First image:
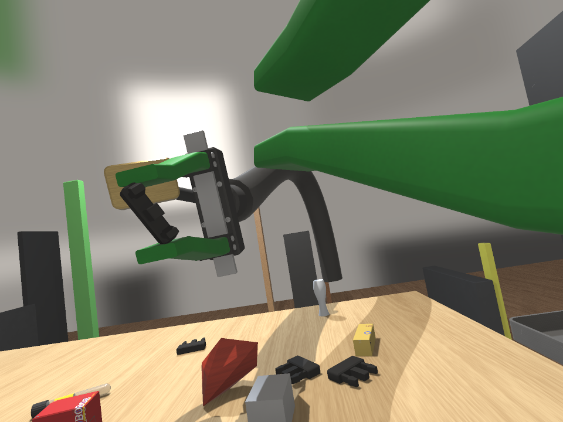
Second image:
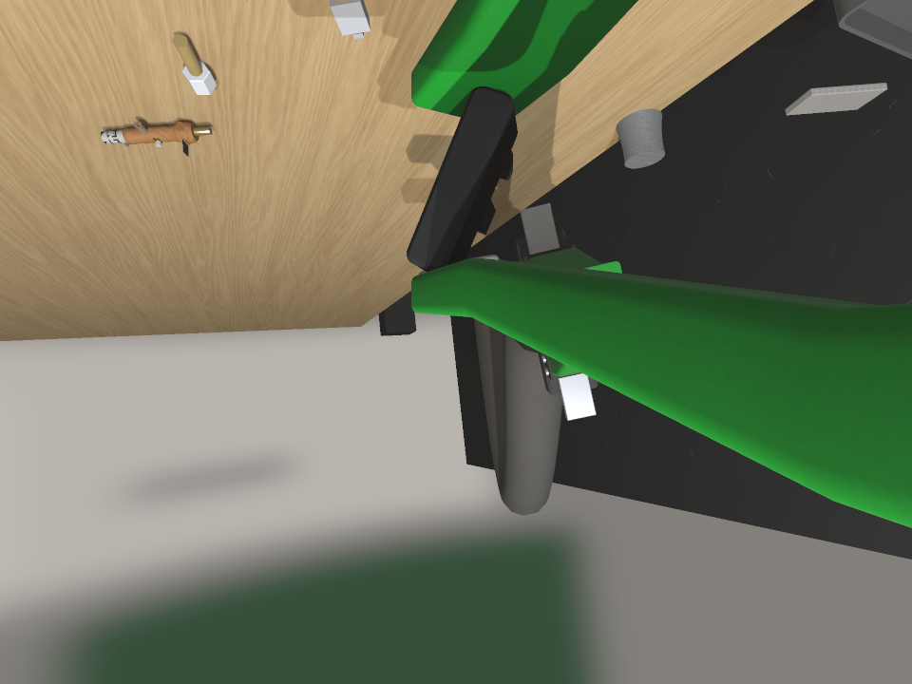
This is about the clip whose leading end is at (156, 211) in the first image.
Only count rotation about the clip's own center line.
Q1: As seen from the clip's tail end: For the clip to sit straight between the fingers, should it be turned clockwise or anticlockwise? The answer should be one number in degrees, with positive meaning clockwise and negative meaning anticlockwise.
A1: -23
